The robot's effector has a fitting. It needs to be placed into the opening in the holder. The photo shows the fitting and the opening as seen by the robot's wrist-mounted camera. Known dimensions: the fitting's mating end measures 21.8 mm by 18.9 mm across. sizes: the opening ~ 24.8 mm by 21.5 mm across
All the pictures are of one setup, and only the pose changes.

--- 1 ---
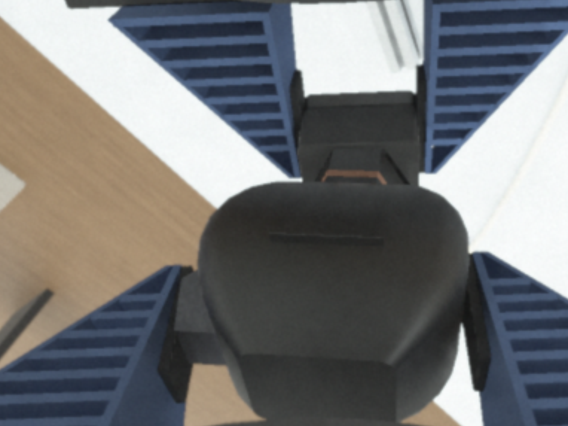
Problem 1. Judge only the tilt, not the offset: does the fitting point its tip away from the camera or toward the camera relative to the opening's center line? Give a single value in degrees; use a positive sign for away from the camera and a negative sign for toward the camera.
2

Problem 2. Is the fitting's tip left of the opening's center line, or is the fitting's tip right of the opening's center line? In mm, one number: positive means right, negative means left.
-0.2

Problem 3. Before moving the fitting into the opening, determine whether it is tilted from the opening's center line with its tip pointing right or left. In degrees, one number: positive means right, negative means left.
5
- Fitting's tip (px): (359, 181)
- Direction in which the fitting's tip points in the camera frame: [0.11, -0.72, 0.69]

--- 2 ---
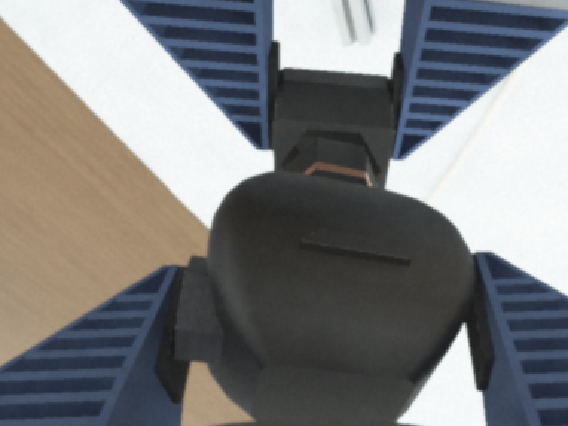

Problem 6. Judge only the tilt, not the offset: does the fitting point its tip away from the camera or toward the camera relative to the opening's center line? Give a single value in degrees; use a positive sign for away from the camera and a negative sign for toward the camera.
0

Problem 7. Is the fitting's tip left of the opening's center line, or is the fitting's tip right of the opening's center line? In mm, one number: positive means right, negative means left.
0.2

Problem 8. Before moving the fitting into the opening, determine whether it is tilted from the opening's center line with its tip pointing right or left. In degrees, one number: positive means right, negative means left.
-1
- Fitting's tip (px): (332, 172)
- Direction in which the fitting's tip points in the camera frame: [-0.03, -0.78, 0.63]
